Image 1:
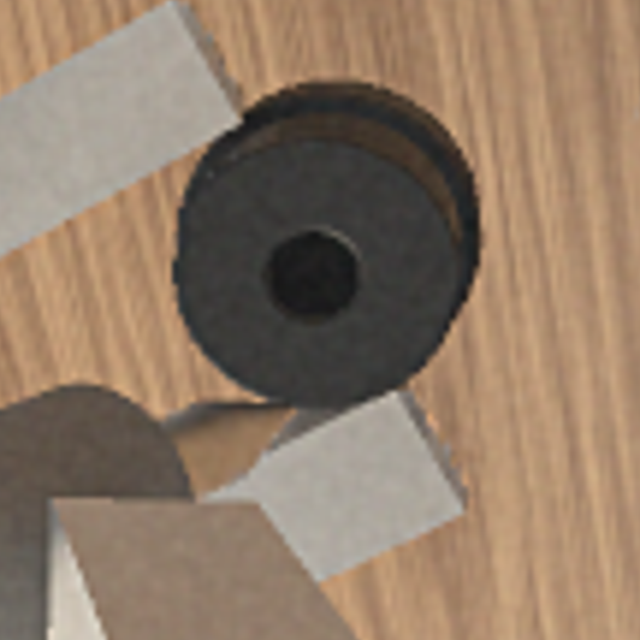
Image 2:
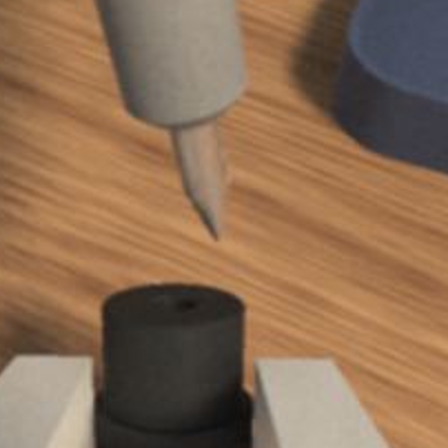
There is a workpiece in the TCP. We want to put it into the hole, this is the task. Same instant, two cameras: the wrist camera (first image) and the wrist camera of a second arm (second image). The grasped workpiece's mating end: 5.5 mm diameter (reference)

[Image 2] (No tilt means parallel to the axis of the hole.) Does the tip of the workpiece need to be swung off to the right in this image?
No.
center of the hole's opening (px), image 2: x=173, y=302
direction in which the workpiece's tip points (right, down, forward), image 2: [0.20, 0.74, 0.64]
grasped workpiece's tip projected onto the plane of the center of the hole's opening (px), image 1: x=300, y=373

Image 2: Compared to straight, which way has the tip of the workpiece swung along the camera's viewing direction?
Away from the camera

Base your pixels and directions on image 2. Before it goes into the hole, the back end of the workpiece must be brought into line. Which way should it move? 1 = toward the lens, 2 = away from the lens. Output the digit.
2
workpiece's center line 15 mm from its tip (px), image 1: x=152, y=471
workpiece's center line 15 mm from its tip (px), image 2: x=194, y=133
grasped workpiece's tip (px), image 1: x=289, y=409
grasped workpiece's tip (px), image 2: x=217, y=239
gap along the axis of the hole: 9.6 mm
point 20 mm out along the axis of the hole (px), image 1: x=292, y=343
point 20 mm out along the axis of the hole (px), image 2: x=173, y=150

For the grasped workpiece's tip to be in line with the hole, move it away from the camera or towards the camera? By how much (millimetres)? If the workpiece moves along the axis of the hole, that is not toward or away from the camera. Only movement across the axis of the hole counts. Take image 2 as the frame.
4.1 mm away

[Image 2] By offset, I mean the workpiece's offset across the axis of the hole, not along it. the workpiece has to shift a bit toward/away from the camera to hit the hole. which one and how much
away, 4.1 mm
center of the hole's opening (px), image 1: x=313, y=276
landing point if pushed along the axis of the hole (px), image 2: x=216, y=312

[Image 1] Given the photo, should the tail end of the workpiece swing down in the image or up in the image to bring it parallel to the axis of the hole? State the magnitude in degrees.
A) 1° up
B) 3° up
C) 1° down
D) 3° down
B

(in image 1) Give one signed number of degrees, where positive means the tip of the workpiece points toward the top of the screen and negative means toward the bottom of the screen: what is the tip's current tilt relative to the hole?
3
